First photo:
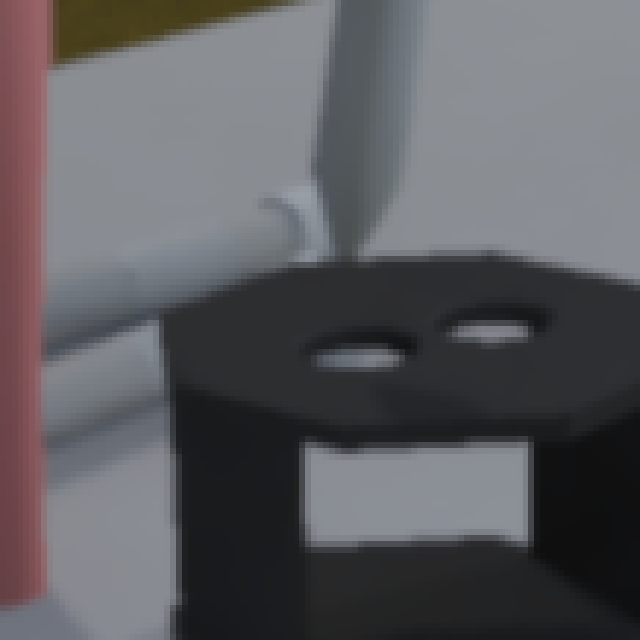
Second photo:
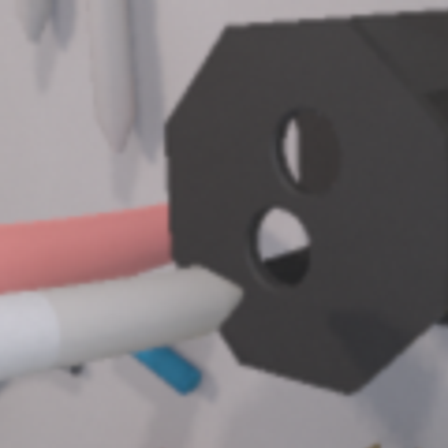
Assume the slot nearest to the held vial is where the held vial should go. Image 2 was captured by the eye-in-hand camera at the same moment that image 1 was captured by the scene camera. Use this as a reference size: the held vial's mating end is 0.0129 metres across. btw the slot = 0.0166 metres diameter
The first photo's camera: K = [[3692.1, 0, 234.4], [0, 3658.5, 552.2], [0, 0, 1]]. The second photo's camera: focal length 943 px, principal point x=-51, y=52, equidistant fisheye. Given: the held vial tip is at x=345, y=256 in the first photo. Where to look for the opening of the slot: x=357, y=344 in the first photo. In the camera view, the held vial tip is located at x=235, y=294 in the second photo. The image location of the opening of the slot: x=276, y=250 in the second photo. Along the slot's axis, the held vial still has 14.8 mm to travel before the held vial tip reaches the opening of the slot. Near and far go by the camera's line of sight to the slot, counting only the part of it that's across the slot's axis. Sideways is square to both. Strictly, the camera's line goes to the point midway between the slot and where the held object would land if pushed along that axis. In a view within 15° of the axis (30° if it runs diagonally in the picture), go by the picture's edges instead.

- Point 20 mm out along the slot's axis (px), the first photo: x=355, y=209
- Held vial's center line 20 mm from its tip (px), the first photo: x=366, y=117
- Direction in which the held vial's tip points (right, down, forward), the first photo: [-0.14, 0.93, 0.35]
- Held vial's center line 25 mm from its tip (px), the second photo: x=148, y=311
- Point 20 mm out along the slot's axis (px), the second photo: x=207, y=271
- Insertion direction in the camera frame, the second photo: [0.87, -0.07, 0.49]
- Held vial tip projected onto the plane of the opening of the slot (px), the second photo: x=285, y=276
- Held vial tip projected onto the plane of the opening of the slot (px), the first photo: x=347, y=358
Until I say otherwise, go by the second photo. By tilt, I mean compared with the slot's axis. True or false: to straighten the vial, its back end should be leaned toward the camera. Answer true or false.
false
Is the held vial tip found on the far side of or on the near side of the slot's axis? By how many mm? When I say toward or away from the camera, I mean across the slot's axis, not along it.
0.3 mm to the near side
